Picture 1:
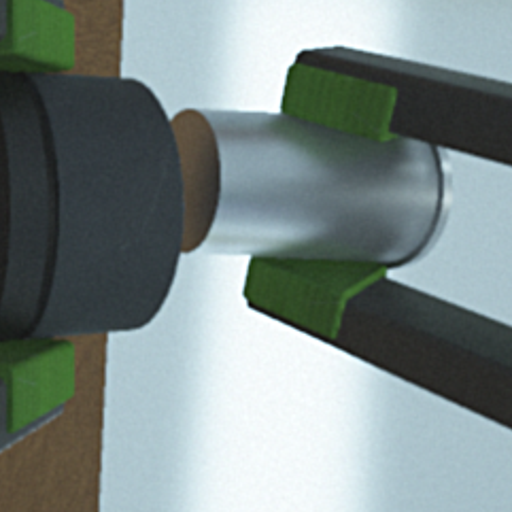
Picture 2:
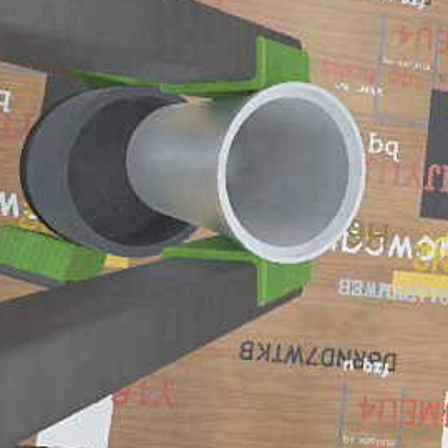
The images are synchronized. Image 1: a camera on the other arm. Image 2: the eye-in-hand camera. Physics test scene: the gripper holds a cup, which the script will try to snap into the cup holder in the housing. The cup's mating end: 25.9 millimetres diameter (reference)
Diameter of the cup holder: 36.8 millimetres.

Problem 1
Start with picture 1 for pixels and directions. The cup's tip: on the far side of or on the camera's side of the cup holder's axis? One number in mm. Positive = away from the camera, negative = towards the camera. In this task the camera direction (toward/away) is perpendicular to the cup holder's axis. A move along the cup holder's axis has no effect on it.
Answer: 1.6
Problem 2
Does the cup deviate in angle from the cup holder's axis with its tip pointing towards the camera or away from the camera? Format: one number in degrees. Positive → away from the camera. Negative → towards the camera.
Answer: 1
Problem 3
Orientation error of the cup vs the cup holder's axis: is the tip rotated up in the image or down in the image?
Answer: Up
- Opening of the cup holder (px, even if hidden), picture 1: (124, 203)
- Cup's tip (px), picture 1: (184, 180)
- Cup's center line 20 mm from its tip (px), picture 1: (279, 184)
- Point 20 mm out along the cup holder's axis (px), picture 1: (225, 202)
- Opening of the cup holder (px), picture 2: (145, 171)
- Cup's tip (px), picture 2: (180, 159)
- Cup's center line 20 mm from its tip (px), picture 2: (223, 164)
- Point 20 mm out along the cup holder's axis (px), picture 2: (185, 174)
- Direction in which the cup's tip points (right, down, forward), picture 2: [-0.65, -0.04, 0.76]
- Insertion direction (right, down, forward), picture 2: [-0.68, -0.01, 0.74]
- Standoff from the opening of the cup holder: 12.5 mm
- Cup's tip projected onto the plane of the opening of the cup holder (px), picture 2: (156, 158)
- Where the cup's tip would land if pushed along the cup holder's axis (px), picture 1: (120, 180)
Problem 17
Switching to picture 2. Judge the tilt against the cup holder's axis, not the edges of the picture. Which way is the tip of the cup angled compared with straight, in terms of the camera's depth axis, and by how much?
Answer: Away from the camera, 2°
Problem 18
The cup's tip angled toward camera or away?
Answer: away
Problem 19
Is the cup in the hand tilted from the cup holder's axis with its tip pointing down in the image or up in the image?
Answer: Up
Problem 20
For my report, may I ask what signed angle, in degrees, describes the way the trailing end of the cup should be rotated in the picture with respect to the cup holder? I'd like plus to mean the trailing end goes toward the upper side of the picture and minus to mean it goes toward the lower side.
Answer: +2°
